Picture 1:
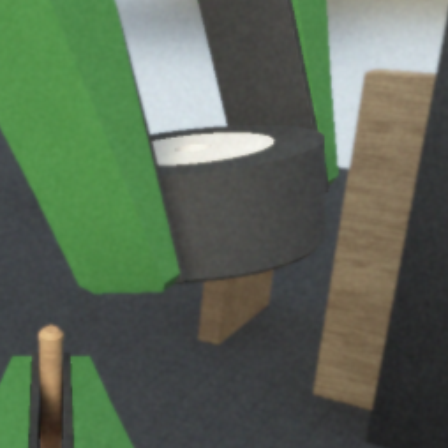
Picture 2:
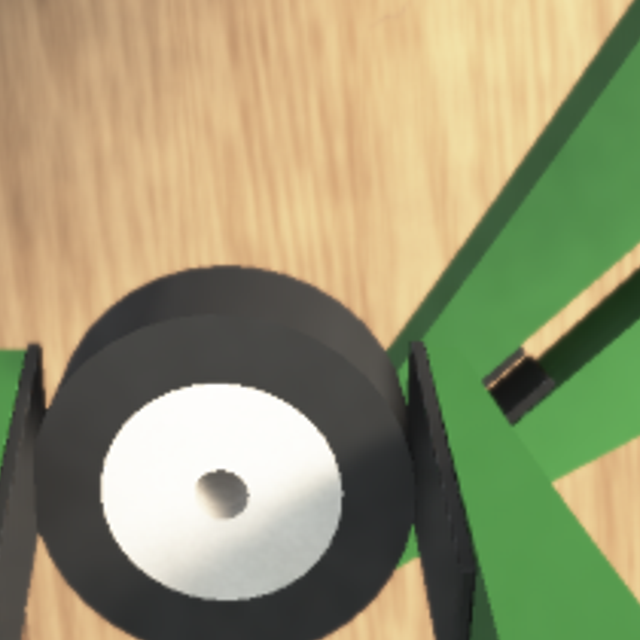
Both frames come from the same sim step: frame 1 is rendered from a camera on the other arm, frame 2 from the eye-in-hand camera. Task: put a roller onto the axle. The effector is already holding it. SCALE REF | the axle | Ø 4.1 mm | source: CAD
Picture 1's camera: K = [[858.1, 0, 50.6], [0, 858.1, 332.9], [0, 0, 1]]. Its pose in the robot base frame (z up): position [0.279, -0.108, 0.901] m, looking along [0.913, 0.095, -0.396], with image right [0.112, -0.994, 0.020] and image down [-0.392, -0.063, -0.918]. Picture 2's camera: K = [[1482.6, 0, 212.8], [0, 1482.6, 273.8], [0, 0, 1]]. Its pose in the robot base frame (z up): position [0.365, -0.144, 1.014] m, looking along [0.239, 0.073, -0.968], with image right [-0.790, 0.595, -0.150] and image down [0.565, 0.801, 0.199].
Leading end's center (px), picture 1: (199, 245)
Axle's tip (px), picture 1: (51, 329)
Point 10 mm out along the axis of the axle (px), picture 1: (51, 278)
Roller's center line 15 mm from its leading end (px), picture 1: (192, 150)
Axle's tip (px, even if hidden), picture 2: (357, 546)
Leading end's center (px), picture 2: (231, 428)
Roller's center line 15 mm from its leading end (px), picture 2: (221, 493)
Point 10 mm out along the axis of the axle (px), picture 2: (364, 570)
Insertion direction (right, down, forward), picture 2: [0.01, -0.10, 1.00]
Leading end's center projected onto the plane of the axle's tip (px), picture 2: (230, 401)
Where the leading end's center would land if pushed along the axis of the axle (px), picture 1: (189, 332)
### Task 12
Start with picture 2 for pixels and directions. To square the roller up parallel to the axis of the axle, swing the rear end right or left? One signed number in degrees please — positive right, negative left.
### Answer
+4.0
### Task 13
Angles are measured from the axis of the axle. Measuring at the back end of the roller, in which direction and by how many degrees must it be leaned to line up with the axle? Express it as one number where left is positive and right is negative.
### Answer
-4.0°
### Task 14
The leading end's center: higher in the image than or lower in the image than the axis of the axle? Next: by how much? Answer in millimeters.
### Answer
Higher, 17.8 mm
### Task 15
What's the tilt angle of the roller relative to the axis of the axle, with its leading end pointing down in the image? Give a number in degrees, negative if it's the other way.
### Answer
-13.7
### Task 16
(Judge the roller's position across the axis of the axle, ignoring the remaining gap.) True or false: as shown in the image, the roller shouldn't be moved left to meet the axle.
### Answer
True
